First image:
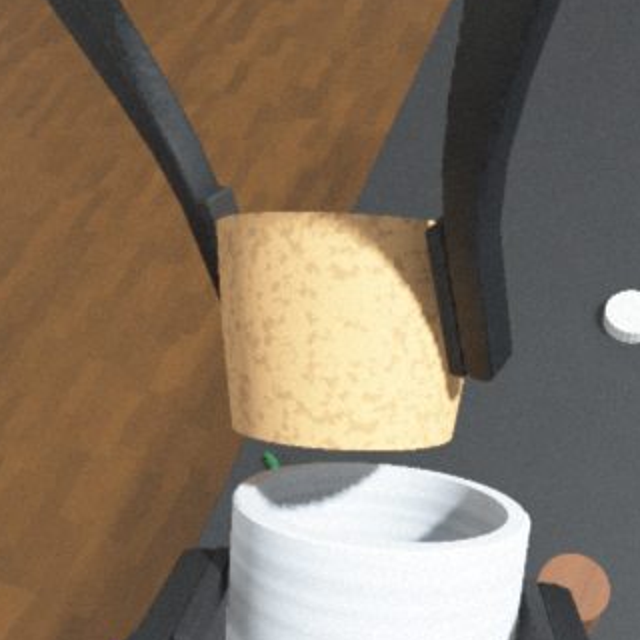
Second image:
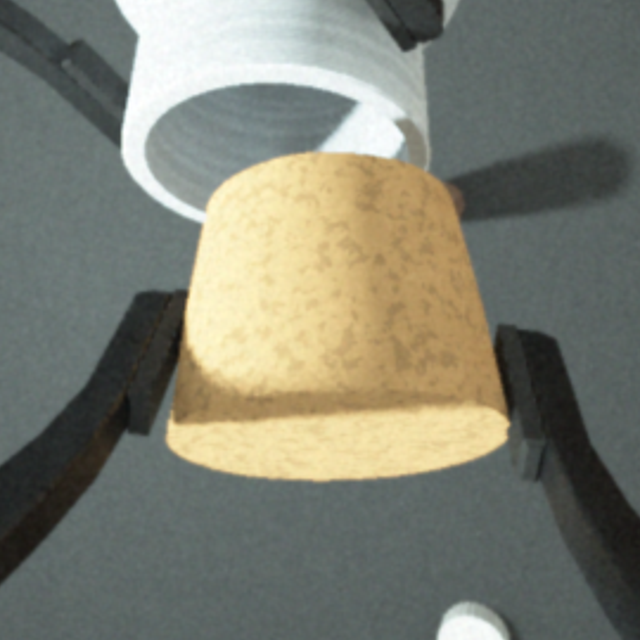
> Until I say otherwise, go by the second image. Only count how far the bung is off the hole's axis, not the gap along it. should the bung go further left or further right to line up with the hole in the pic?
further left

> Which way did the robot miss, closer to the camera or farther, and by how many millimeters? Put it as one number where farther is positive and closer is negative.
-1.0 mm

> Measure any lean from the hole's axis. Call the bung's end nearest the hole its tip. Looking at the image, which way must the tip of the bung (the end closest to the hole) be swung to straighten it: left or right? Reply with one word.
right
